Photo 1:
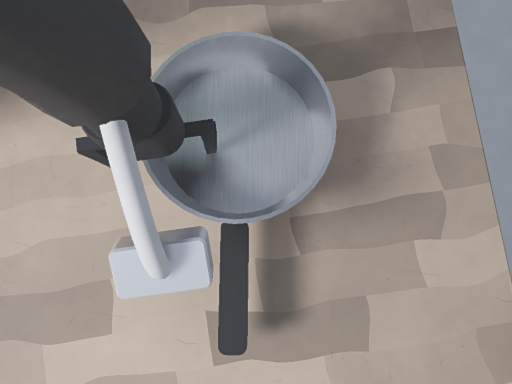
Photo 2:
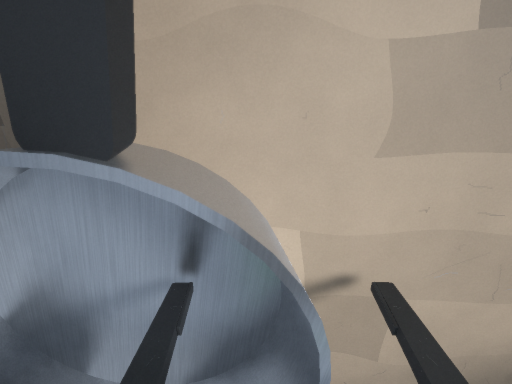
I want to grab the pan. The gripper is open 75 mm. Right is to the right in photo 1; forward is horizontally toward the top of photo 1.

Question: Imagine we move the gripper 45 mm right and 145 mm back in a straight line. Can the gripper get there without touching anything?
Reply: No.
